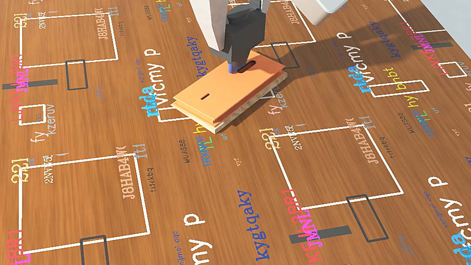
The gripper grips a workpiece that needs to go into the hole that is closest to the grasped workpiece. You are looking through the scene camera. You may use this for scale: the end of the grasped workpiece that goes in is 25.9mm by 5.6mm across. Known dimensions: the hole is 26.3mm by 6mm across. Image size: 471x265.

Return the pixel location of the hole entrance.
x=246, y=66
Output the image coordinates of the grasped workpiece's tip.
x=237, y=67
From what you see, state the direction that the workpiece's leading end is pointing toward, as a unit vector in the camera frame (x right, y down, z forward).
[-0.02, 0.75, 0.66]
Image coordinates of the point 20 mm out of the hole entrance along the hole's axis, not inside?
x=247, y=50
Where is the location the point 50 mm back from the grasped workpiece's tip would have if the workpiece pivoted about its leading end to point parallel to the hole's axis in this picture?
x=238, y=26
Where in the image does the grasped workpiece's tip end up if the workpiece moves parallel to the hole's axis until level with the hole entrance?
x=237, y=68
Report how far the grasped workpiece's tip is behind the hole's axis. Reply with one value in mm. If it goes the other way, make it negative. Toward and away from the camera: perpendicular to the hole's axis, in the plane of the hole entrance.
-4.6
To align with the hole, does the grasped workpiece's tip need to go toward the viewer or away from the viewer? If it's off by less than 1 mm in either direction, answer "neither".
away
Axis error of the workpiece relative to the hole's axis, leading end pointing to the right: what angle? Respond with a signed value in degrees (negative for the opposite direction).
0
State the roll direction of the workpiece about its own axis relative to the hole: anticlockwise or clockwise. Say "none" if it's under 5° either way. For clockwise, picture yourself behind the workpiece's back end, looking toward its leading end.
none
